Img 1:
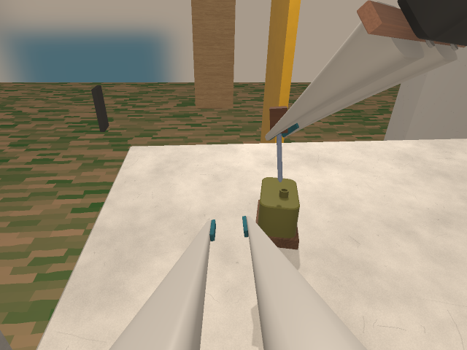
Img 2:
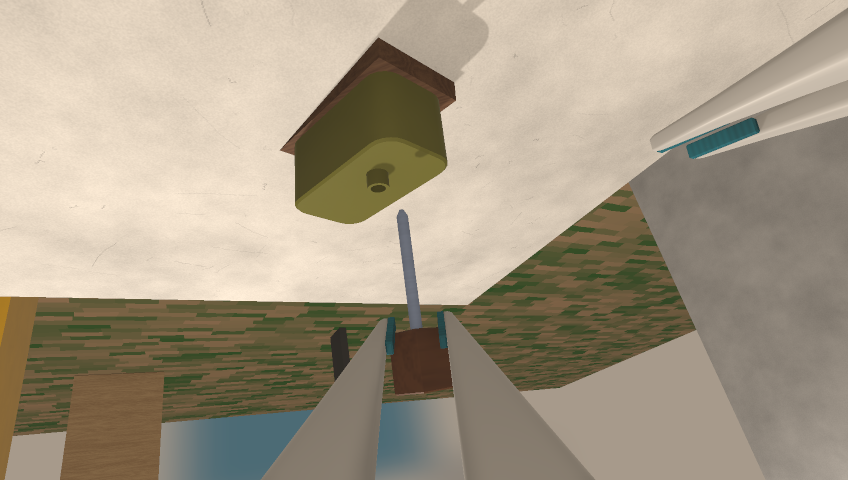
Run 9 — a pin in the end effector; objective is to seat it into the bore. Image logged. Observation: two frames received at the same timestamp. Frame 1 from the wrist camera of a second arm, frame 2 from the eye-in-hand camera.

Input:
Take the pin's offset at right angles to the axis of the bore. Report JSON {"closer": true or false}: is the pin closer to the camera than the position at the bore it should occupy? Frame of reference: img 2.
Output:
{"closer": true}

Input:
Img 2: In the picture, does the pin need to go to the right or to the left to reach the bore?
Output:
It needs to go to the left.

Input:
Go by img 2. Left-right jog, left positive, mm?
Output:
7.8 mm

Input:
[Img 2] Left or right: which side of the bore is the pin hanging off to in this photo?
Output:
right

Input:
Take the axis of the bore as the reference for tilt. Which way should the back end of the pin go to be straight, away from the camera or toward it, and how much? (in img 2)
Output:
Toward the camera, 9 degrees.

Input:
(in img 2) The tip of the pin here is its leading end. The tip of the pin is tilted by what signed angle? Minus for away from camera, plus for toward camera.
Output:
+9°

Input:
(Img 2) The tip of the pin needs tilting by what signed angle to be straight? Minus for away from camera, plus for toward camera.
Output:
-9°

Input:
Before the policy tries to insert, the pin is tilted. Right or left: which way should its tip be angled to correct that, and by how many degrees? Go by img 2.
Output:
Right, 2 degrees

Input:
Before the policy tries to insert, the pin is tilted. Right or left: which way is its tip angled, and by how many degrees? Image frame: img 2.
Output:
Left, 2 degrees

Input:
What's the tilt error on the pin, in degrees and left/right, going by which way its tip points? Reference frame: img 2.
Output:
2° left
